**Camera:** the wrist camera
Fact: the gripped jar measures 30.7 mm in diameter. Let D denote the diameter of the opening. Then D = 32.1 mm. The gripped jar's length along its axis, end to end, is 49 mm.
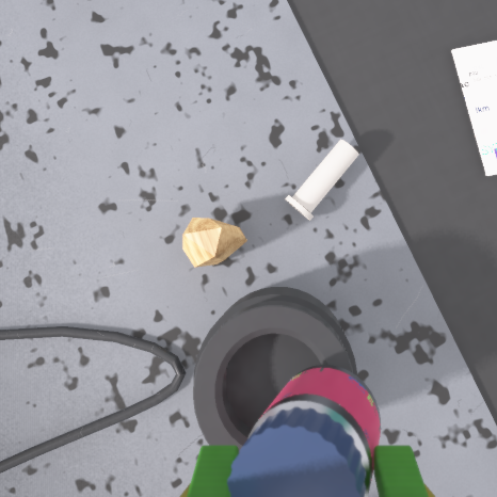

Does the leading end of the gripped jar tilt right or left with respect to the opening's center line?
right

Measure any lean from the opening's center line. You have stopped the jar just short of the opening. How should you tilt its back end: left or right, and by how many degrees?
Right, 12.3°

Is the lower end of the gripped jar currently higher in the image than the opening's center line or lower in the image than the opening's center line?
lower

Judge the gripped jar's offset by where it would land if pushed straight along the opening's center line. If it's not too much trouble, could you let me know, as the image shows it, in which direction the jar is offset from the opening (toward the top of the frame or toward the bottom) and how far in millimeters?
Toward the bottom of the frame, 6.5 mm

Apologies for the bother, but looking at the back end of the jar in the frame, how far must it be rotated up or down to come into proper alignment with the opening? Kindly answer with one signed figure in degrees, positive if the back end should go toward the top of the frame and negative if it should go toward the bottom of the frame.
+2.7°

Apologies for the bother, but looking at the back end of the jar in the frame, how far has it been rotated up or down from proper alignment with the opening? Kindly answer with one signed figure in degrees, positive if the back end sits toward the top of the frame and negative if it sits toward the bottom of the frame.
-2.7°
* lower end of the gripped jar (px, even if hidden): (329, 417)
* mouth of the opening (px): (274, 390)
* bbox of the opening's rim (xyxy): [221, 334, 326, 447]
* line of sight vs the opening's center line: 13.6 deg
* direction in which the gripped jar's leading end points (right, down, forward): [0.21, 0.15, 0.97]

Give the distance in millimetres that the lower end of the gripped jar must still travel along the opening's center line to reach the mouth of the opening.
Can't tell exactly from nearly end-on: probably 0 to 15 mm. A side view would settle it.
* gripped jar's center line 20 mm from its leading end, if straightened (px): (333, 441)
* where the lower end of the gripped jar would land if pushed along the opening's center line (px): (328, 413)
